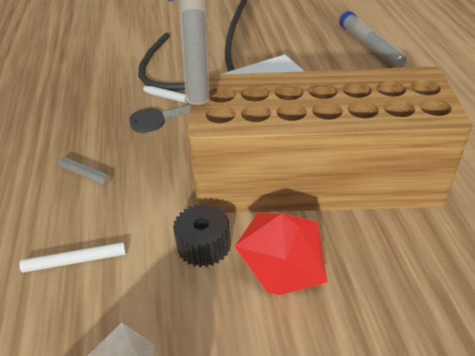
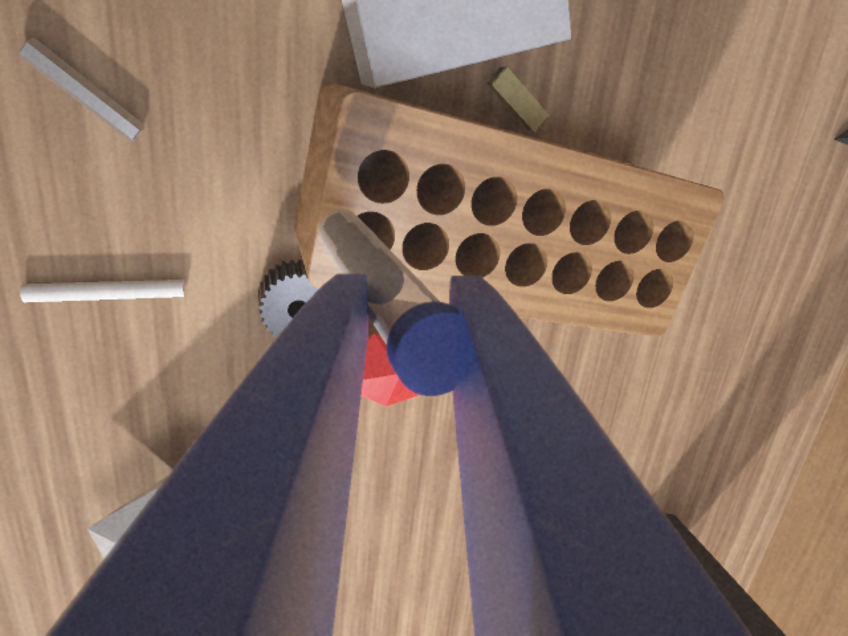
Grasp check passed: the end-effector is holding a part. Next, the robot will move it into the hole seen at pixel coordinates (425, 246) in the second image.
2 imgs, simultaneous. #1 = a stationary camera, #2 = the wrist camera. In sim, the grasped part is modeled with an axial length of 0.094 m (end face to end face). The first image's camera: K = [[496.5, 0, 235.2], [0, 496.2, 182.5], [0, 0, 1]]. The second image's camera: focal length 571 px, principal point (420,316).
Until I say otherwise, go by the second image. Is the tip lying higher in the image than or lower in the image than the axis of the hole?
Higher

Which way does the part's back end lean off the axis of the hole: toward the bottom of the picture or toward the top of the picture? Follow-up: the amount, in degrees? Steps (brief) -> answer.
Tip at (339,229)
50 mm back along its center line: (378,278)
If it were straight, that would be at (368,283)
The difference has a component of 3.3 px toward the top of the picture
At about 3.7 px/mm, that's 3.3 / 3.7 = 0.9 mm
Its back end leans asin(0.9 / 50) = 1° that way, so its tip points toward the bottom of the picture
Answer: 1° up

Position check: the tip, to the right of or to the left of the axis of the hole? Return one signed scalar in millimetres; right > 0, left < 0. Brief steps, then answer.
Tip at (339,229), hole at (425,246)
Gap along the axis ≈ 9.4 mm
Pushed straight in, it lands at (335,222)
Its miss has a component of 89.4 px left
Scale that way ≈ 2.77 px/mm
Offset = 89.4 / 2.77 = 32.3 mm
Answer: -32.3
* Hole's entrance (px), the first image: (256,113)
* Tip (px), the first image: (197,99)
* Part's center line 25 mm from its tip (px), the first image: (195,60)
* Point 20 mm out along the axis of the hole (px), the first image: (255,84)
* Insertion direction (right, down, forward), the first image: [0.04, 0.72, 0.69]
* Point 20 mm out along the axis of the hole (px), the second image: (442,264)
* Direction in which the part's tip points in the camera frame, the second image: [-0.32, -0.38, 0.87]
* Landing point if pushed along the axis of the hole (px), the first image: (199,112)

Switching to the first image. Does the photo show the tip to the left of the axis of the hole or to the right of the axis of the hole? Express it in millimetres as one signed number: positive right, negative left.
-34.0

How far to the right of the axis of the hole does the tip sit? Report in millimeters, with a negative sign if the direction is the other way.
-34.0
